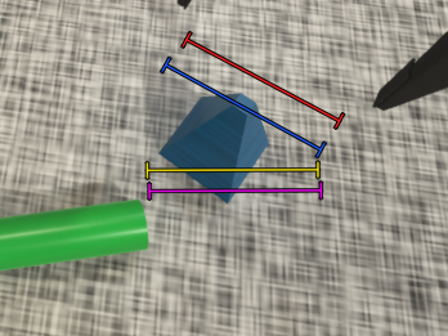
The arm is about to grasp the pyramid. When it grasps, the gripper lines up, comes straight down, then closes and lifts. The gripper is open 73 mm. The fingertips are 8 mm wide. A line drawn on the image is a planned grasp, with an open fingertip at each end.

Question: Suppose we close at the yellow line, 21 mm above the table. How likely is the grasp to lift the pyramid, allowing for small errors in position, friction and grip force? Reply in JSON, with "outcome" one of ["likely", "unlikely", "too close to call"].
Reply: {"outcome": "unlikely"}
